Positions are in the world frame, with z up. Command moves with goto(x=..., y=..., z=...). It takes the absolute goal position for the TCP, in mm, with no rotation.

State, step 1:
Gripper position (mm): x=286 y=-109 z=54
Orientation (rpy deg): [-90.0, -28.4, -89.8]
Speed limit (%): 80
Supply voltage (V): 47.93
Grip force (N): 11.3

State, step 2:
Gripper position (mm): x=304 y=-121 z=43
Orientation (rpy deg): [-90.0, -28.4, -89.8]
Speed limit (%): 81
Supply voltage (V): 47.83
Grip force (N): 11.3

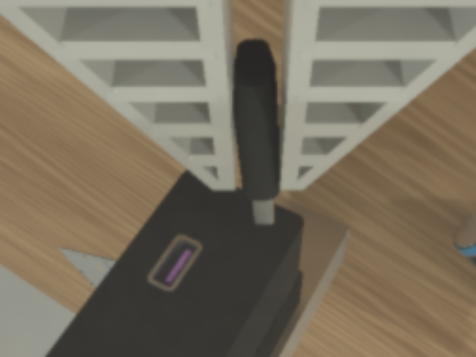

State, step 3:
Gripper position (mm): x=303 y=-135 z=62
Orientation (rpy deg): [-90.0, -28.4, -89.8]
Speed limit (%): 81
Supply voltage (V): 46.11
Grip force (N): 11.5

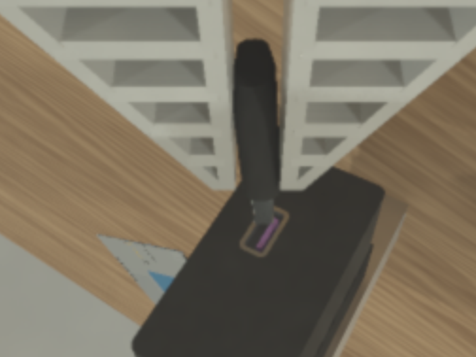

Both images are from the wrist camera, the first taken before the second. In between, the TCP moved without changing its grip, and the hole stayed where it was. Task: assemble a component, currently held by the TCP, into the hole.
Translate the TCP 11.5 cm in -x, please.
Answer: goto(x=188, y=-135, z=62)
